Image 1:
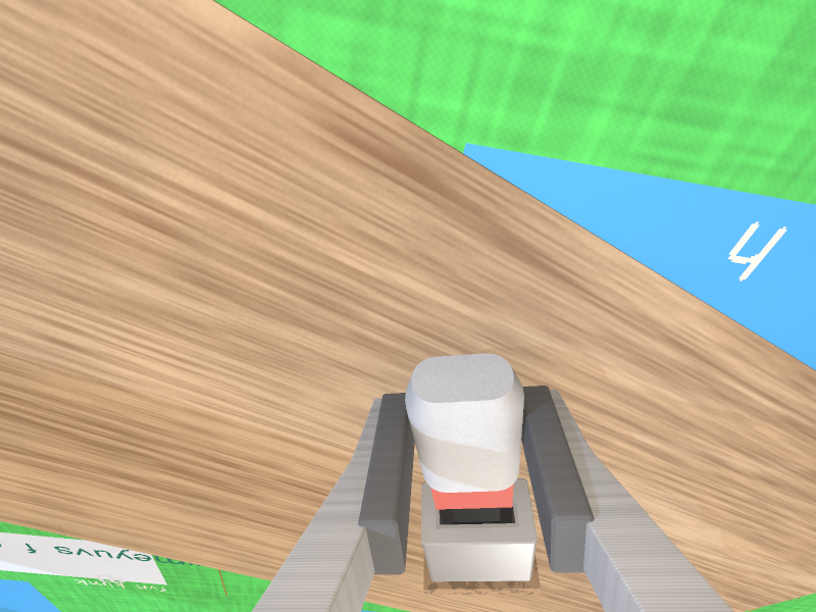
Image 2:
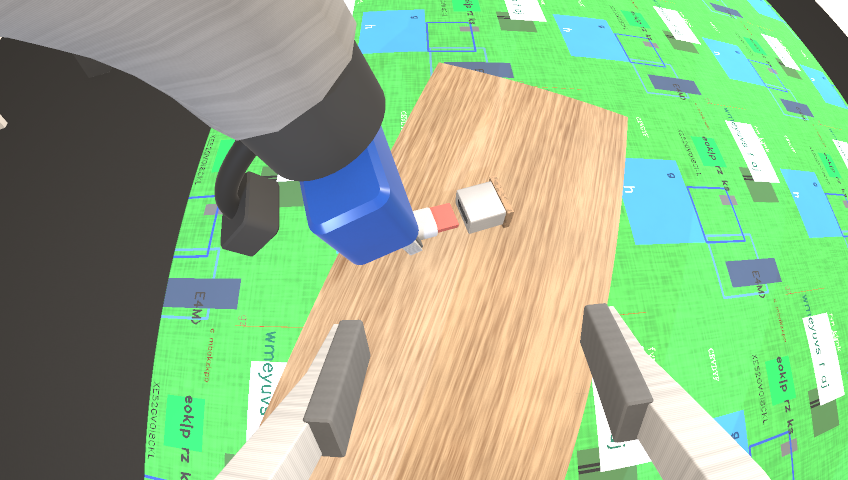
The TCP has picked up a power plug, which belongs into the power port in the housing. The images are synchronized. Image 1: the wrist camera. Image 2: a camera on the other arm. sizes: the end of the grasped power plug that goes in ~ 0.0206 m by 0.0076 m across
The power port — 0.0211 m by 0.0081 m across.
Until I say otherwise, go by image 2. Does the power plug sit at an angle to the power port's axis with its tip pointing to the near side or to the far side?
Far side
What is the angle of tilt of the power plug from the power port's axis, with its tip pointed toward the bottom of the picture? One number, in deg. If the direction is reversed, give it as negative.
1
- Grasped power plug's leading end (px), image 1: x=472, y=494
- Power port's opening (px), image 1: x=476, y=509
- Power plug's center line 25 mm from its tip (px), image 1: x=468, y=451
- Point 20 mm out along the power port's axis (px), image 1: x=473, y=474
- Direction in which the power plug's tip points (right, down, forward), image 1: [0.14, 0.70, 0.70]
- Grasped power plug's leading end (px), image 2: x=453, y=215
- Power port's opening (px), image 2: x=462, y=212
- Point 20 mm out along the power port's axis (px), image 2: x=438, y=219
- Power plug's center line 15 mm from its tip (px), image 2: x=435, y=220
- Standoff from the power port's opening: 8 mm
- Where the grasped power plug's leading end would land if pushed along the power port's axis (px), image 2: x=462, y=213
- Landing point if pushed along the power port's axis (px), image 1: x=473, y=507
